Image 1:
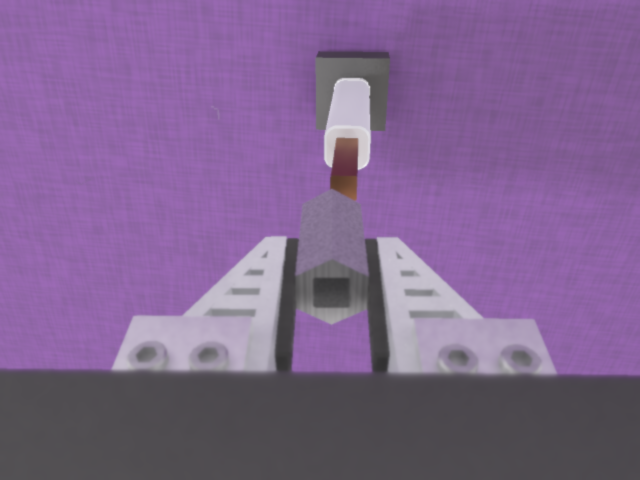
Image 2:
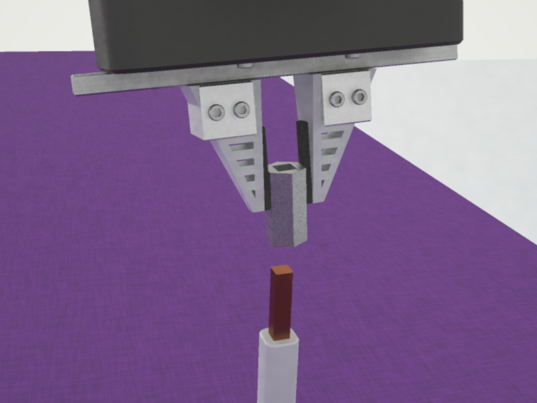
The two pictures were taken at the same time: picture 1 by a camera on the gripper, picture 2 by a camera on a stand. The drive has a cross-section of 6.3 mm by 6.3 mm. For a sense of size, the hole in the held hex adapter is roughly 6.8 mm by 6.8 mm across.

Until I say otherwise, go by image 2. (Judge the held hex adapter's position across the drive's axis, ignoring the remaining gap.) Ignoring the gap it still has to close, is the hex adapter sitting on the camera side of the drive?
No

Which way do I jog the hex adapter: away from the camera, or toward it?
toward

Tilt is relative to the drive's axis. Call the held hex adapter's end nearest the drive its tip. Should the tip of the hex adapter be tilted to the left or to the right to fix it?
The tip should be tilted to the left.

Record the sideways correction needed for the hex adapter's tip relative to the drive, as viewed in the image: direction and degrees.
Left, 4°

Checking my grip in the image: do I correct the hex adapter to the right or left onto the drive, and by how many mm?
Left, 1.2 mm

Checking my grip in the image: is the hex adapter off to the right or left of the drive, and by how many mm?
Right, 1.2 mm
